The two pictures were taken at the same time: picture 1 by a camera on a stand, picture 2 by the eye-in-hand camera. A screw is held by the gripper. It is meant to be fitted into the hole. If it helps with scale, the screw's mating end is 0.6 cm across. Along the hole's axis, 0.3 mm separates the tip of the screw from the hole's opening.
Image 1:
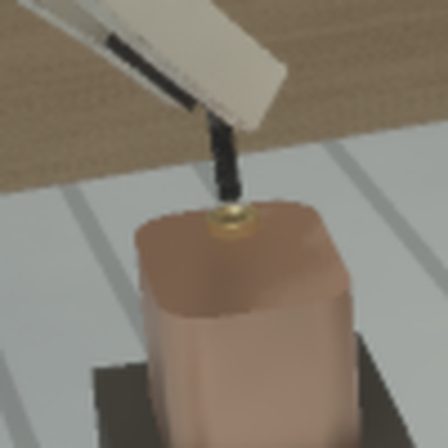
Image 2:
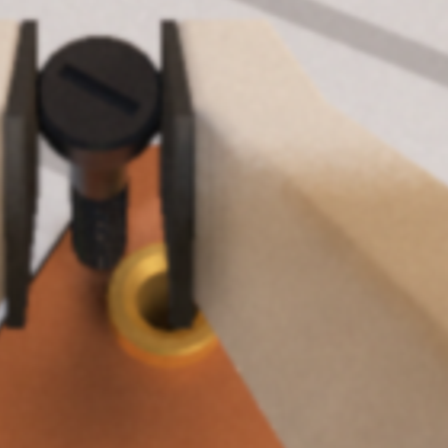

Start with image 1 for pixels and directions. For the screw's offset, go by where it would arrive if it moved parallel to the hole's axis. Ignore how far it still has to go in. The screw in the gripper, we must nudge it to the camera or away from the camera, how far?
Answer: To the camera, 9.2 mm.

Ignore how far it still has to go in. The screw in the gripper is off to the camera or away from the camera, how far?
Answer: Away from the camera, 9.2 mm.

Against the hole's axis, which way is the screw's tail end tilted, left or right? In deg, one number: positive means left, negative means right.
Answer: +3

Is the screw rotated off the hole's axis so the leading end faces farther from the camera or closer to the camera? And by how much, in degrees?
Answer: 2° farther

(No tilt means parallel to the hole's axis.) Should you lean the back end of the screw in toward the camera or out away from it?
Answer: away
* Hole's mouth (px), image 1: [232, 213]
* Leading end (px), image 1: [230, 197]
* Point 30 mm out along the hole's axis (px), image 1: [222, 92]
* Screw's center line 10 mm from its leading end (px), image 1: [225, 159]
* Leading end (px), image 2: [99, 245]
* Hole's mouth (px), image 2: [169, 295]
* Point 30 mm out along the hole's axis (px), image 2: [180, 162]
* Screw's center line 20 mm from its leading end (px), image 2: [99, 169]
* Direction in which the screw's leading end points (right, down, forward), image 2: [0.00, 0.49, 0.87]
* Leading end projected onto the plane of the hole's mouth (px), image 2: [99, 246]
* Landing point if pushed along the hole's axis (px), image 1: [230, 198]
